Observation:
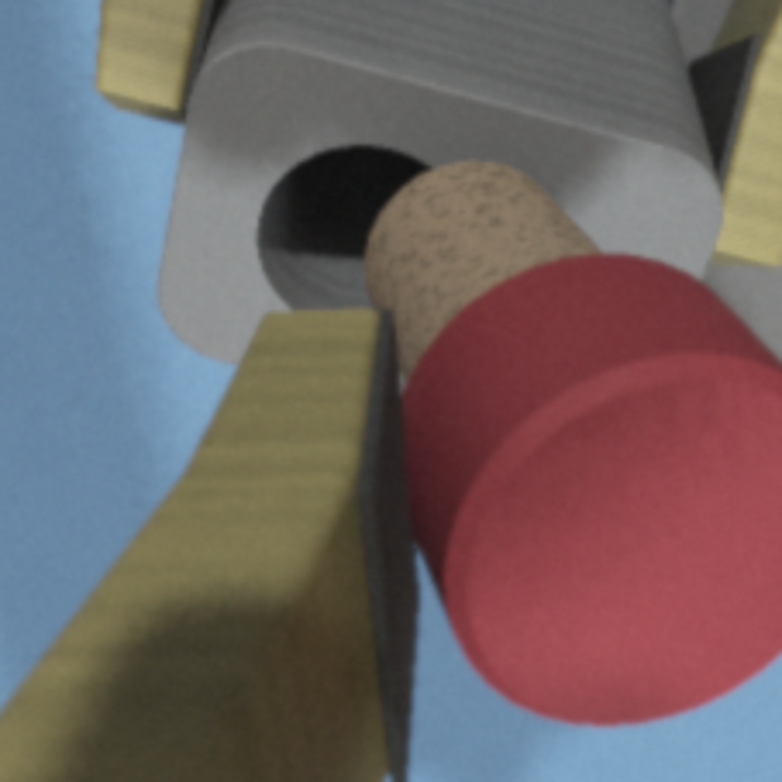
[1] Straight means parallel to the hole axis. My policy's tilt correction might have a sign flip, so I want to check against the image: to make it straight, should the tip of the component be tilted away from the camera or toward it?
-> The tip should be tilted toward the camera.

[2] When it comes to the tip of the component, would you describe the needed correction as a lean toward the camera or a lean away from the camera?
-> Toward

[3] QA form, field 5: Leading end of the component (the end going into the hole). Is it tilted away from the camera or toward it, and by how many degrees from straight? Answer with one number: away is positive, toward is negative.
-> 8°

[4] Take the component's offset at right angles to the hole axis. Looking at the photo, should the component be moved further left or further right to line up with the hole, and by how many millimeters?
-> Further left, 8 mm

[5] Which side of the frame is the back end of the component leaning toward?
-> Right

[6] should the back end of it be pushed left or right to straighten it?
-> left

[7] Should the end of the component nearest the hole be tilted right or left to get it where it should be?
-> right

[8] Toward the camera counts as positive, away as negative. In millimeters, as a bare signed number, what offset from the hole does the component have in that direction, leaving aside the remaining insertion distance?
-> 3

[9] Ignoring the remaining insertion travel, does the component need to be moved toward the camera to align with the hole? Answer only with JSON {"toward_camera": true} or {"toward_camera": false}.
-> {"toward_camera": false}

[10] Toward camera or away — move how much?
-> 3 mm away from the camera.
